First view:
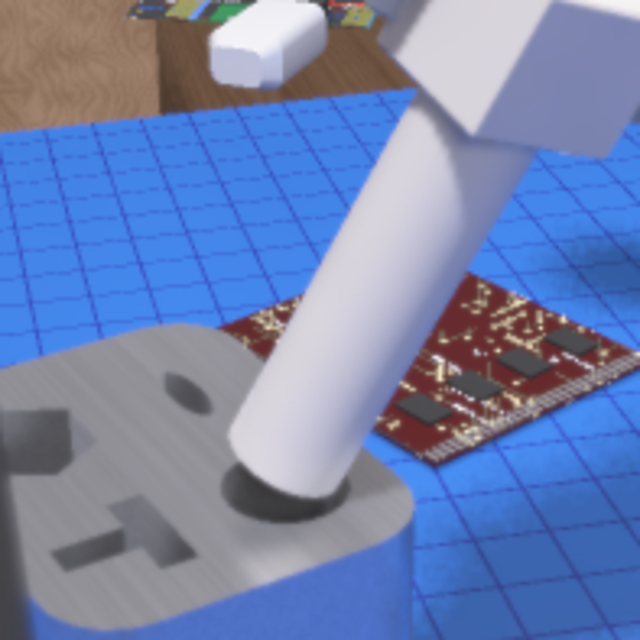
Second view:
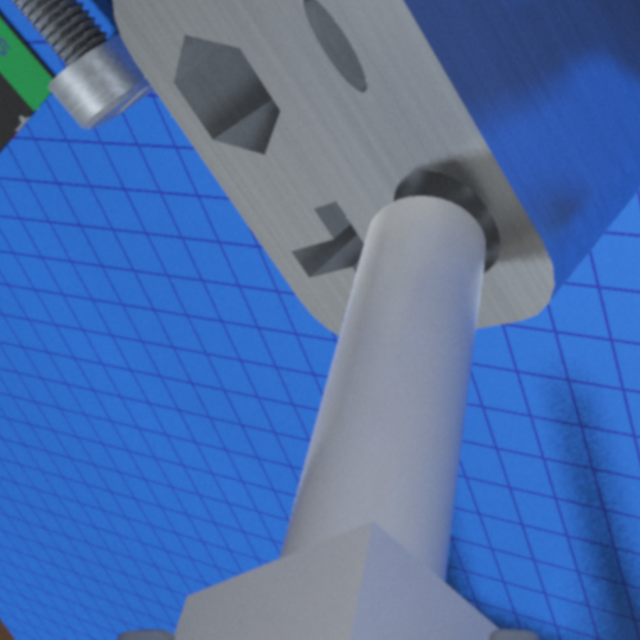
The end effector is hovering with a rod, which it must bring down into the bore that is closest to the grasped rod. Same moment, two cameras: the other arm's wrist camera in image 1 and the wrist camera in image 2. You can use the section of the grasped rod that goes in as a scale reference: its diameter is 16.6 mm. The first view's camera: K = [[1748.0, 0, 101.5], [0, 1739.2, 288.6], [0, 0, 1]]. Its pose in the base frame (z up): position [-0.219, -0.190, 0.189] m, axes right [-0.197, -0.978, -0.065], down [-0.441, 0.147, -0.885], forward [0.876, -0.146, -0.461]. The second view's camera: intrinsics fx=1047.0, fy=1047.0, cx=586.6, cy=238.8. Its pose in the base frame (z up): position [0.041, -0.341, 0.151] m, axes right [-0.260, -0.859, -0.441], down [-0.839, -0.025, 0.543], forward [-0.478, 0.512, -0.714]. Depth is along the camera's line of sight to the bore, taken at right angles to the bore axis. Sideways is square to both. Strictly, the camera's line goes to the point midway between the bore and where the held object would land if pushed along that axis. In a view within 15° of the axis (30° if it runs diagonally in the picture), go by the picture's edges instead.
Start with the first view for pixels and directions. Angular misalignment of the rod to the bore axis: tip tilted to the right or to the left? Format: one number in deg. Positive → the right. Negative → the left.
-26
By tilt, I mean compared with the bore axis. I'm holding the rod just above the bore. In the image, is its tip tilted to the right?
No
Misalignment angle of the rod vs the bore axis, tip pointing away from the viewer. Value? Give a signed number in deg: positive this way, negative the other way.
1
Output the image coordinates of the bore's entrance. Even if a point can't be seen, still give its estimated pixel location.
(284, 486)
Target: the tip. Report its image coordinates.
(284, 456)
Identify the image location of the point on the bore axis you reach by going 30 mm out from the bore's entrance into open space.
(281, 296)
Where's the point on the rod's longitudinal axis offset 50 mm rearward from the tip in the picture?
(457, 156)
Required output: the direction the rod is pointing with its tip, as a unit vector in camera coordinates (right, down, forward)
[-0.38, 0.79, 0.47]
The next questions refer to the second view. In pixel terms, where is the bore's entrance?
(446, 225)
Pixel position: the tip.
(426, 244)
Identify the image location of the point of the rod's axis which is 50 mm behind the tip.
(368, 544)
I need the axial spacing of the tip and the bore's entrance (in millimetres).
5 mm
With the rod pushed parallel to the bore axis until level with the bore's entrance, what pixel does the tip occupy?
(446, 225)
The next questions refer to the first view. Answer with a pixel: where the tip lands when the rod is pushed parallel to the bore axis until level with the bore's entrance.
(284, 486)
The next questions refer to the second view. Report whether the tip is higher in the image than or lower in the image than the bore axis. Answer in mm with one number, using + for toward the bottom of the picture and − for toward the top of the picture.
0
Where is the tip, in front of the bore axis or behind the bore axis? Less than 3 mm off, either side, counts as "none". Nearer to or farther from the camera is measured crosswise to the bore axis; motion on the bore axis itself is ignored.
none
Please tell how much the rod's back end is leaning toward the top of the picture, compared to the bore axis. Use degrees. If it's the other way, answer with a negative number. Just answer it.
-21
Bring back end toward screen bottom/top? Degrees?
Toward screen top, 21°
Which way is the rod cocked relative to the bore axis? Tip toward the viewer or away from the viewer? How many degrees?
away, 17°
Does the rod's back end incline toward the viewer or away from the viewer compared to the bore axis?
toward
